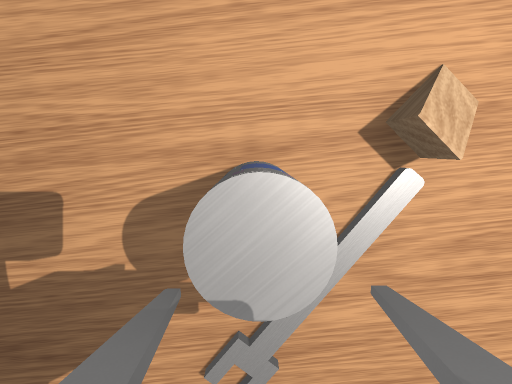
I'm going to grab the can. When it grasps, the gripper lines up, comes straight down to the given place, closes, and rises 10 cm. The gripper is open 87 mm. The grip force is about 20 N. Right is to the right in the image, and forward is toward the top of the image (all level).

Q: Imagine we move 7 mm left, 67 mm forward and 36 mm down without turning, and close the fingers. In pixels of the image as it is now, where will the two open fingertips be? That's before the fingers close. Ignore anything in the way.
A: [179, 144] and [340, 143]

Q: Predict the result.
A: The fingers miss it, and close on air.

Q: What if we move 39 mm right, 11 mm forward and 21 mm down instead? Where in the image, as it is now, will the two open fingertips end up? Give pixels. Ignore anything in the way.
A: [264, 253] and [430, 250]

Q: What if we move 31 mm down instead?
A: [193, 267] and [350, 265]

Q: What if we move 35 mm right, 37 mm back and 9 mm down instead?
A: [257, 355] and [429, 352]

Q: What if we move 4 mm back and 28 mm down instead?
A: [191, 275] and [350, 273]

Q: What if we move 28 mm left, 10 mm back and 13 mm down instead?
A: [132, 300] and [305, 297]
